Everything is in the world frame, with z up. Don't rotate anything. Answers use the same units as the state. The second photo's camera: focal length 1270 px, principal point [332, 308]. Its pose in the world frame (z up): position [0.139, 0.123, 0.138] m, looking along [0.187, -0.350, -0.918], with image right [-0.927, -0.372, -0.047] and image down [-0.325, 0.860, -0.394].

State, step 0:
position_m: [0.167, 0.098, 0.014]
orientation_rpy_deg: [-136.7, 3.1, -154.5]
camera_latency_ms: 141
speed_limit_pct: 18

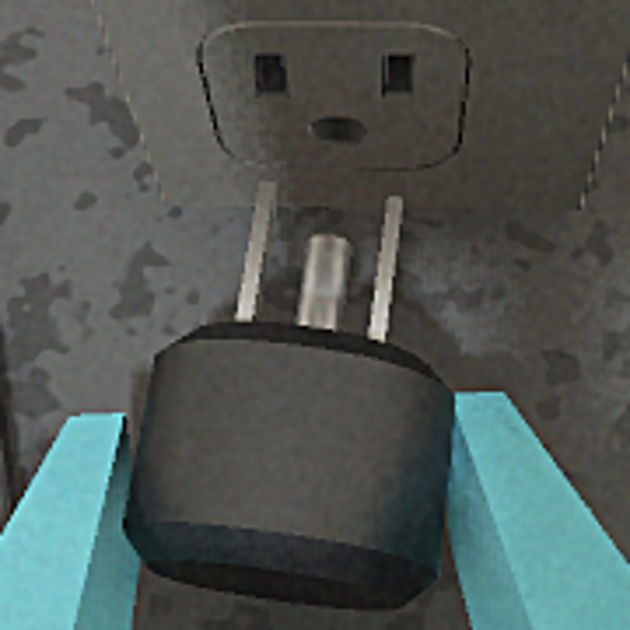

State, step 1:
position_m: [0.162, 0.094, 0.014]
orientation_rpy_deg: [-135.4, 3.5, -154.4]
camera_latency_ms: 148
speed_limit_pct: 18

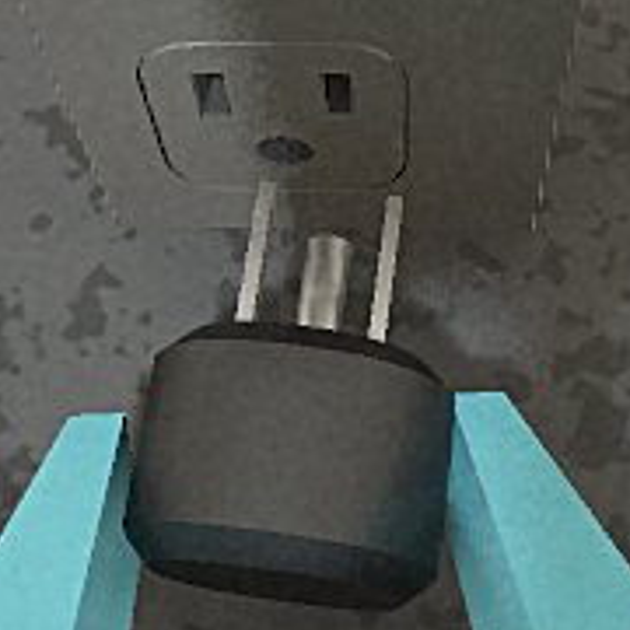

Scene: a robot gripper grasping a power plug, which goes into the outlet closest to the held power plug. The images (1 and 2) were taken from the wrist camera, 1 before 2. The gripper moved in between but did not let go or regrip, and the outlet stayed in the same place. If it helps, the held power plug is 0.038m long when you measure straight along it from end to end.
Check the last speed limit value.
18%
